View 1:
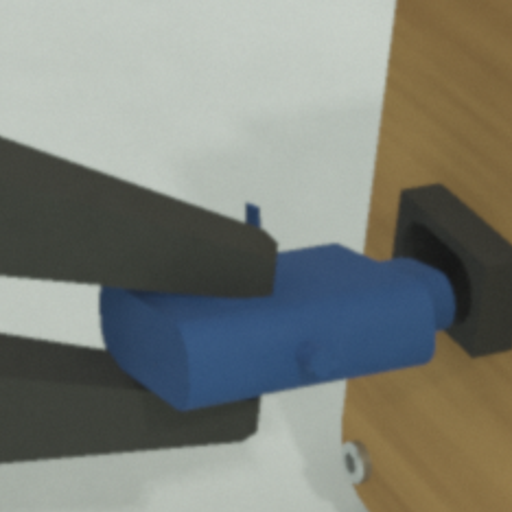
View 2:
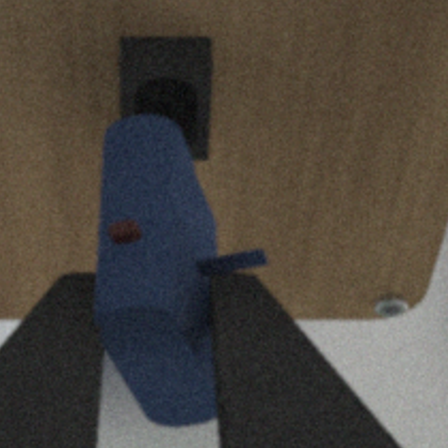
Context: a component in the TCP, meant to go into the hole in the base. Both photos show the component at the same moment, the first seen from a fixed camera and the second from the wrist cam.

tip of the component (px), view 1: x=426, y=292
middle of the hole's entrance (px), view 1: x=435, y=272
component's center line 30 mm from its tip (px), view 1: x=170, y=337
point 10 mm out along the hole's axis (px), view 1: x=356, y=287
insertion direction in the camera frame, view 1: [0.90, -0.11, 0.42]
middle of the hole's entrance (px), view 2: x=165, y=116
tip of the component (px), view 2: x=162, y=148
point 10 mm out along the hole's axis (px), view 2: x=165, y=178
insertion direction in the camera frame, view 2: [0.00, -0.79, 0.61]
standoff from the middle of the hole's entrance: 2.9 mm
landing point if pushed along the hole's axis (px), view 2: x=162, y=131
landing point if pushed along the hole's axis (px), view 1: x=449, y=288
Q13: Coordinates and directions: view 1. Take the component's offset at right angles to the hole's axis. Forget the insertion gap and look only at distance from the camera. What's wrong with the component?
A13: Too close to the camera.
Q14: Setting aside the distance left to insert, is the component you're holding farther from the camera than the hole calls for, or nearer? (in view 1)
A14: Nearer
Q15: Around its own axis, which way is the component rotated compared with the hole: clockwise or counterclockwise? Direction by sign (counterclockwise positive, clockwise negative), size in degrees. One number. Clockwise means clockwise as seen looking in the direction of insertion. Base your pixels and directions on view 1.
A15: 17
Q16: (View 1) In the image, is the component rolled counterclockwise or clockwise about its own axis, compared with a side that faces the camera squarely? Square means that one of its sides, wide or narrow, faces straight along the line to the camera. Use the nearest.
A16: clockwise
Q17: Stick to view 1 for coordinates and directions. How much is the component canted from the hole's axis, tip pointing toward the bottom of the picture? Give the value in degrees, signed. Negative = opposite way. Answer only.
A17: 1
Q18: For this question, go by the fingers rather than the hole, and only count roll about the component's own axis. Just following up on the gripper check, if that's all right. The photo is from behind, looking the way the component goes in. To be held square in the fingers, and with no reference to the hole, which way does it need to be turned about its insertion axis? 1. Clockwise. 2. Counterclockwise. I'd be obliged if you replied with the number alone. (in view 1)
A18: 1
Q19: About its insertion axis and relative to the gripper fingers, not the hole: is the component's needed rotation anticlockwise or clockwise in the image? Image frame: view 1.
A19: clockwise
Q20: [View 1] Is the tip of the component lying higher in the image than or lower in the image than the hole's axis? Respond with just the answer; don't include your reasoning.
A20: lower
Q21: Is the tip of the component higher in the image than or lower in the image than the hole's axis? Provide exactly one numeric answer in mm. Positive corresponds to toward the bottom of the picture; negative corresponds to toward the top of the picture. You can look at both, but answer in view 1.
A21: 2.0
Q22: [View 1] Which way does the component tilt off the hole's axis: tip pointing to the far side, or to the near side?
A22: near side
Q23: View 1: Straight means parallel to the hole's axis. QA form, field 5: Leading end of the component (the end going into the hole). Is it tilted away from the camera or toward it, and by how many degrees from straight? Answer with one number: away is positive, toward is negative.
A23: -3°
